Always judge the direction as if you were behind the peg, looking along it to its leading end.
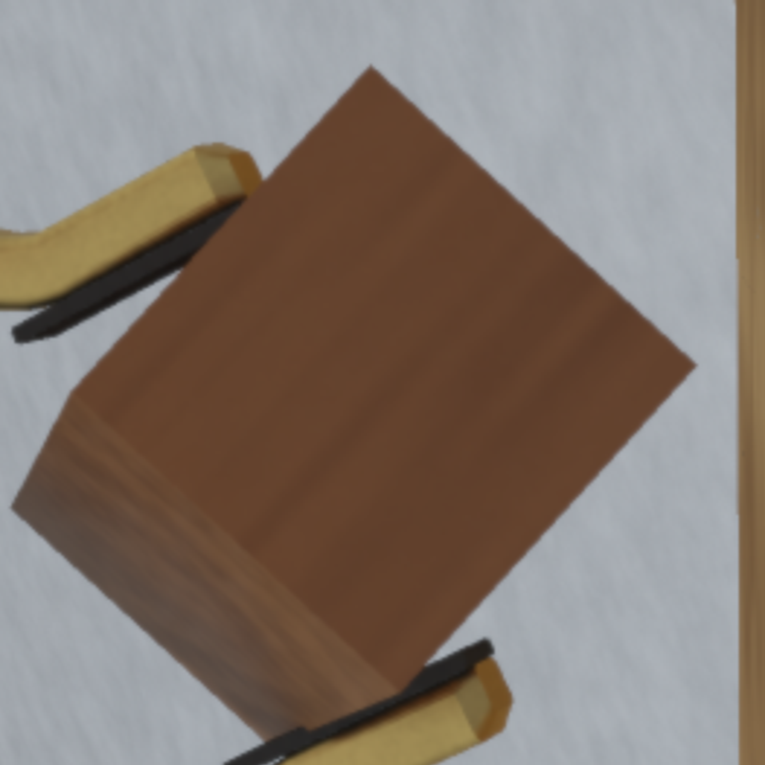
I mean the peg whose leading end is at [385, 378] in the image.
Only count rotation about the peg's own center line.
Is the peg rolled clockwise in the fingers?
yes
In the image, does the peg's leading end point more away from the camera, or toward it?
toward
